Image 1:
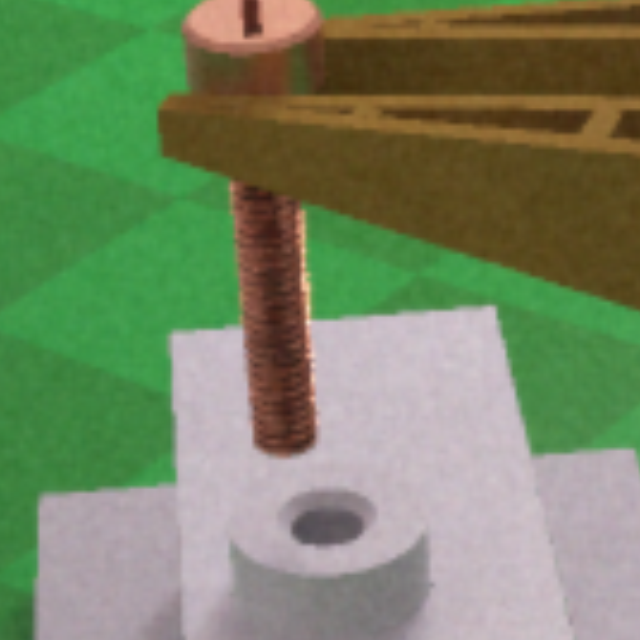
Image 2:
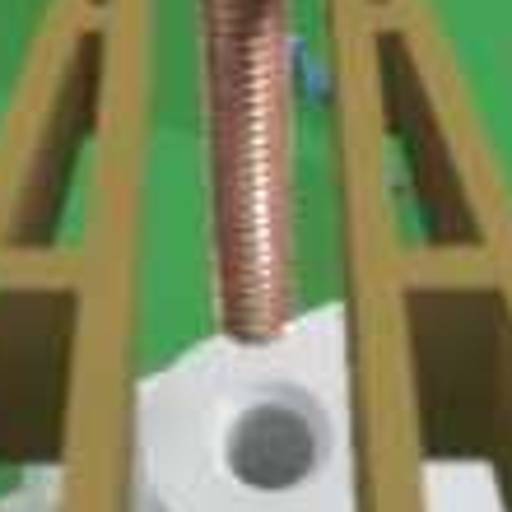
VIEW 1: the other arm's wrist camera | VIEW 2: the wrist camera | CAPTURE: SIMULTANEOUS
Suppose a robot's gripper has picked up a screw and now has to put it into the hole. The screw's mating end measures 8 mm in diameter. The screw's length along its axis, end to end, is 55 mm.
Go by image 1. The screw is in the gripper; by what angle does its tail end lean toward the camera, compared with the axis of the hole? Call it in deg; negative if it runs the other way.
+1
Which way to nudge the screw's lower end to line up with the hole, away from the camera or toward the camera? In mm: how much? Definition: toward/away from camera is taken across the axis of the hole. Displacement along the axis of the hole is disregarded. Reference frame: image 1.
0 mm
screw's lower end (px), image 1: (285, 440)
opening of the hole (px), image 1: (327, 516)
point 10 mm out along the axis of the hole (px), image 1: (322, 447)
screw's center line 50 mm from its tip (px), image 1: (255, 61)
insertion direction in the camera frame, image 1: [0.09, 0.85, 0.52]
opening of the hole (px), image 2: (269, 434)
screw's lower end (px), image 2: (255, 313)
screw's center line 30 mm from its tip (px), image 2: (246, 68)
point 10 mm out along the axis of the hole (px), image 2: (269, 359)
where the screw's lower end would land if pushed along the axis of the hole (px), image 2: (255, 396)
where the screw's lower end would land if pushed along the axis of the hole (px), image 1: (291, 517)
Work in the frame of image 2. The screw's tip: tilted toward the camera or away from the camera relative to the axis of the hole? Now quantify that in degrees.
0°
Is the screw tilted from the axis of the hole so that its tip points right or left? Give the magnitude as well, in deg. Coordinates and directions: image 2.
right, 1°
